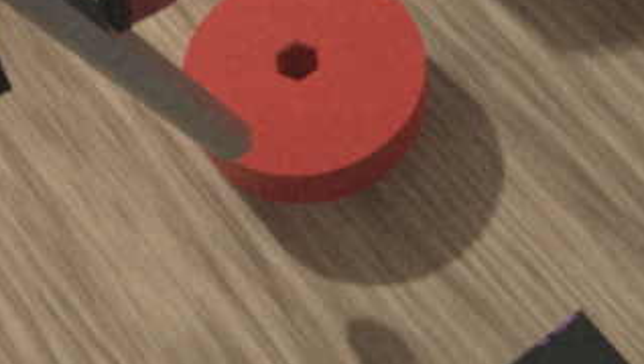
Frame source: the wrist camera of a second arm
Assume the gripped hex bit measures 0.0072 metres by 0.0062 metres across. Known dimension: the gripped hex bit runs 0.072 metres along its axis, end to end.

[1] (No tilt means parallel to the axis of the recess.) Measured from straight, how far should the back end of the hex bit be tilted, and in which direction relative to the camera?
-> 2.9°, away from the camera
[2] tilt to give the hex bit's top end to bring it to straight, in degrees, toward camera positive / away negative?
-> -2.9°
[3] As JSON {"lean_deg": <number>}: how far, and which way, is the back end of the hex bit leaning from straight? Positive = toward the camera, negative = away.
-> {"lean_deg": 2.9}
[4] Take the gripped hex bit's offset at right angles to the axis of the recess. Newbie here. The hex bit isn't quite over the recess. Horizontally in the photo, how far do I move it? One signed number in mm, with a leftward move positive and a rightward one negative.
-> -13.4 mm
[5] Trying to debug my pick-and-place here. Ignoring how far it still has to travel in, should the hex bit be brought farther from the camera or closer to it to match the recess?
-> Farther
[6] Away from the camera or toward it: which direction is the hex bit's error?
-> Toward the camera.
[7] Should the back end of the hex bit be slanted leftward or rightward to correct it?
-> It should be slanted rightward.
